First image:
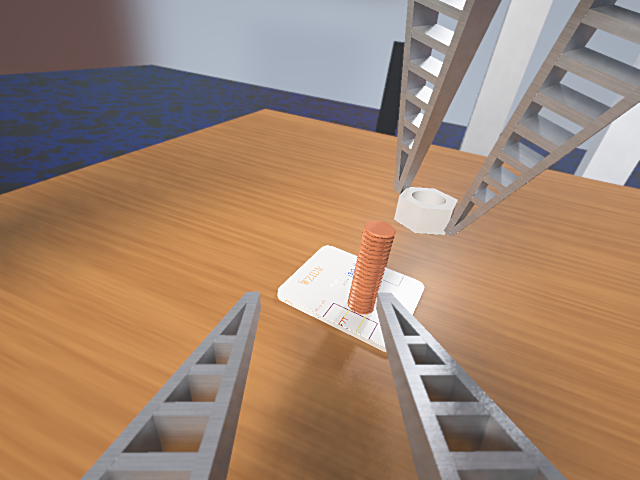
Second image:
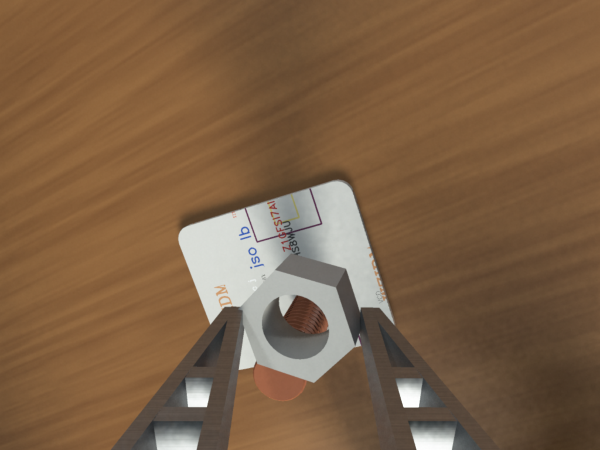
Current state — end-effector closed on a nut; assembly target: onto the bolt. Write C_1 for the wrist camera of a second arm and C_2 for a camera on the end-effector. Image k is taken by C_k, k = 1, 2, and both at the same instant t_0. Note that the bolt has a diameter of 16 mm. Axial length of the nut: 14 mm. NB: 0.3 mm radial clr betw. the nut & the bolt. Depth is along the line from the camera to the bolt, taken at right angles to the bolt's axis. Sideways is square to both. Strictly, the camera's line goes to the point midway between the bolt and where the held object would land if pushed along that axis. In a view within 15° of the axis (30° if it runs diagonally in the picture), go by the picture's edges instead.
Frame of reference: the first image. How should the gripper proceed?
Move the nut 19.0 mm to the left and 16.3 mm nearer to the camera. Then push it straight on.
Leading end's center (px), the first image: (422,221)
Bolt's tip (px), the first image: (380,227)
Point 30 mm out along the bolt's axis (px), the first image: (394,169)
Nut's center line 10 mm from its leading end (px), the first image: (427,204)
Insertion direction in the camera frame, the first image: [-0.12, 0.85, 0.52]
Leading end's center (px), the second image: (308,304)
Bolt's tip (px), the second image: (278,377)
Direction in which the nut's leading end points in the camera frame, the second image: [0.26, -0.24, 0.94]
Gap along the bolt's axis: 0.7 mm
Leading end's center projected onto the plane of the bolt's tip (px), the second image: (309,303)
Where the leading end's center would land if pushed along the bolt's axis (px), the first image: (421,223)
